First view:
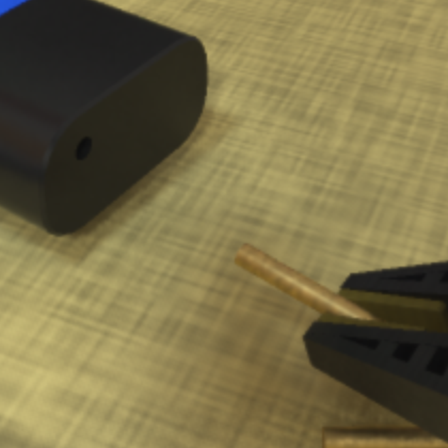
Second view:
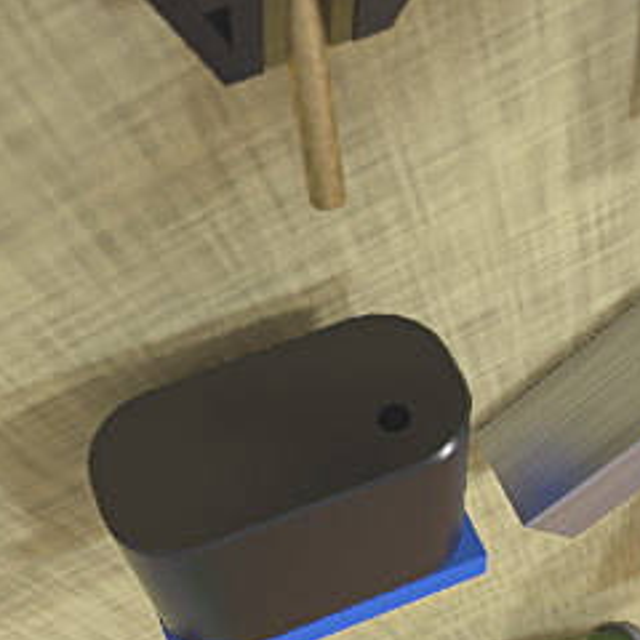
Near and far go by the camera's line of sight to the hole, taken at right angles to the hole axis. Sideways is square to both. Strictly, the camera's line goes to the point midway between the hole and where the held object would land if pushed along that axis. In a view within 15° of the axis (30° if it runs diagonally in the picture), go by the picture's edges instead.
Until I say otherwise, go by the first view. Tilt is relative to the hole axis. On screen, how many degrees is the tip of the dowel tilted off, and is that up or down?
3.9°, up
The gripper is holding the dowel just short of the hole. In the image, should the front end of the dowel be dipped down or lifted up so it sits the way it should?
down
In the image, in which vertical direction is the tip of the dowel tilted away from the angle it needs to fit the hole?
Up
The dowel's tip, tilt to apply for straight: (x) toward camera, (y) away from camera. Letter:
y
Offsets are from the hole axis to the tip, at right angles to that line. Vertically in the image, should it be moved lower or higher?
Higher
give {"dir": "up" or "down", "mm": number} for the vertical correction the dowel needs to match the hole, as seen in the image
{"dir": "up", "mm": 5}
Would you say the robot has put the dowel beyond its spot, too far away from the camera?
Yes
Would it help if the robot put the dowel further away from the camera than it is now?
No
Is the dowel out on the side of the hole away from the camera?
Yes
